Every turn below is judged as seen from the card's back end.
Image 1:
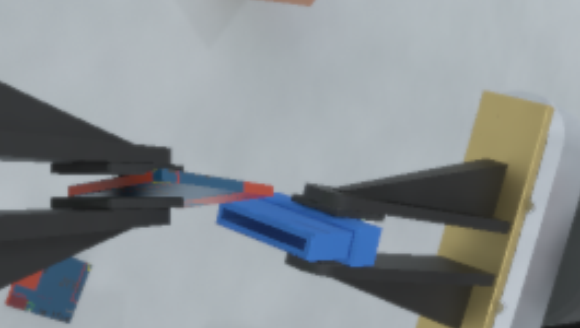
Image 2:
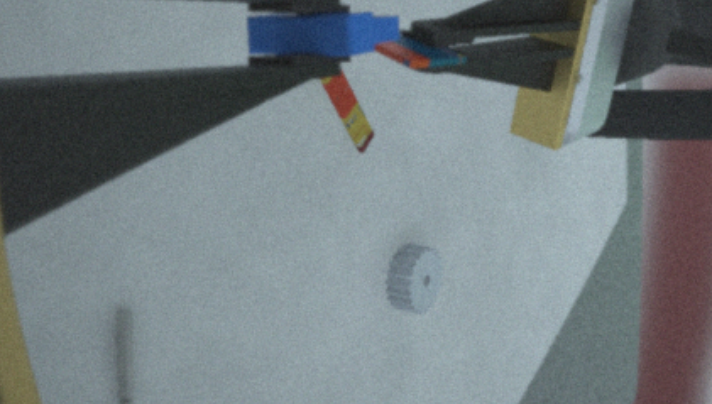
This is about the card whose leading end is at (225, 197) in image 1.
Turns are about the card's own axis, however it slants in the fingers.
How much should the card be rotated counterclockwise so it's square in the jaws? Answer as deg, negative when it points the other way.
-7
